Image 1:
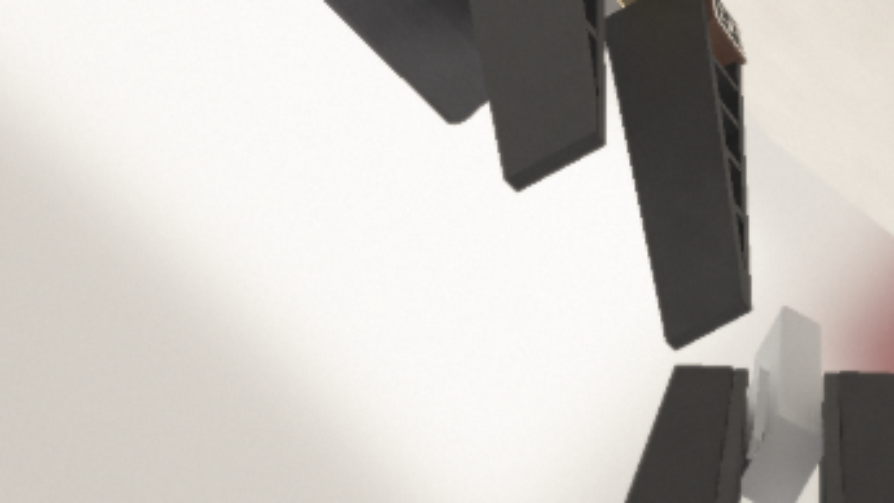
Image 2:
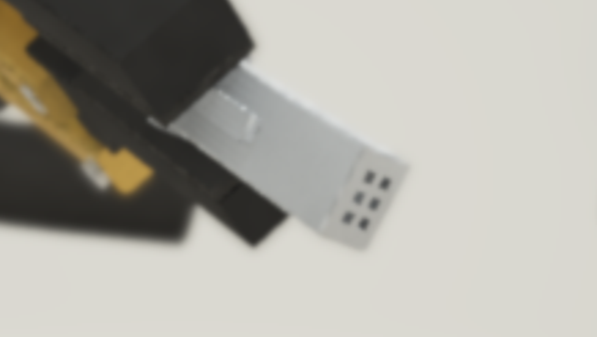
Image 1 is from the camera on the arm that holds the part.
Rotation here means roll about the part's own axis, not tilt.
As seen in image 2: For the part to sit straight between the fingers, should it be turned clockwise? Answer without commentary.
yes

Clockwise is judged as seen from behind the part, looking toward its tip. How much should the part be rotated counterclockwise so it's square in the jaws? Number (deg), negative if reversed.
+27

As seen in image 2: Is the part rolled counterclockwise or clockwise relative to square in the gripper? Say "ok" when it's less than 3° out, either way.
counterclockwise

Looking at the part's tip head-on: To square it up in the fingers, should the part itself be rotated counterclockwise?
no
